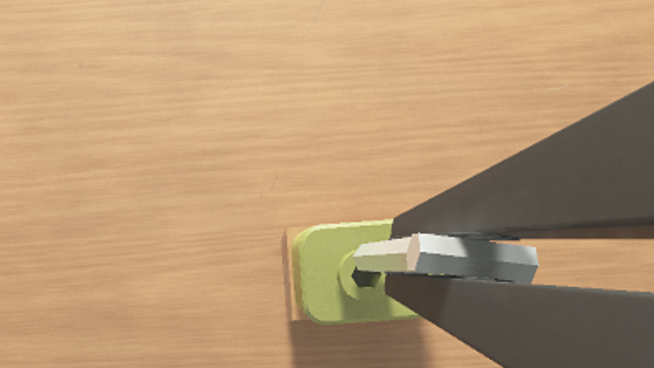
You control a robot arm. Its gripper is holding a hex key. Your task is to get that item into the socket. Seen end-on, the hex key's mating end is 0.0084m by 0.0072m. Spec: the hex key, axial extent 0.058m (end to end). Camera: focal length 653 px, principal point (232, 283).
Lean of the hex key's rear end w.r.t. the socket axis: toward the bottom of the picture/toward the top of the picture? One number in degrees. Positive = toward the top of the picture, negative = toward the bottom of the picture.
1
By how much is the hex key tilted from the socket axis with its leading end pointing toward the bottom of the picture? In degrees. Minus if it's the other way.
1
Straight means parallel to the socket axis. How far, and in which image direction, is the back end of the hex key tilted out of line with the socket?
4° to the right
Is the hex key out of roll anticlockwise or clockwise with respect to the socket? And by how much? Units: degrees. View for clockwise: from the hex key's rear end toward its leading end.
11° clockwise
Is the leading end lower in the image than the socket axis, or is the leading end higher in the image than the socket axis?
Higher
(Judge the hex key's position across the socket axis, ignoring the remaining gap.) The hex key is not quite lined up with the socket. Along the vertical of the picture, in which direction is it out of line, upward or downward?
Upward
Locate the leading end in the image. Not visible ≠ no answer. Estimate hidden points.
(366, 258)
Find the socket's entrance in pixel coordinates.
(366, 275)
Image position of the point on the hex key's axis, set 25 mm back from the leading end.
(392, 256)
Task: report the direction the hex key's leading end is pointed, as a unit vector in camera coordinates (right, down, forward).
[-0.04, -0.03, 1.00]
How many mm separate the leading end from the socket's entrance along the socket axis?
Hard to tell when looking along the axis: about 0 to 14 mm. A look from the side would help.
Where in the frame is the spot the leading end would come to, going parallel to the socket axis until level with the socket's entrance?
(365, 258)
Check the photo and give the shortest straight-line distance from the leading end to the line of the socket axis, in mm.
4.8
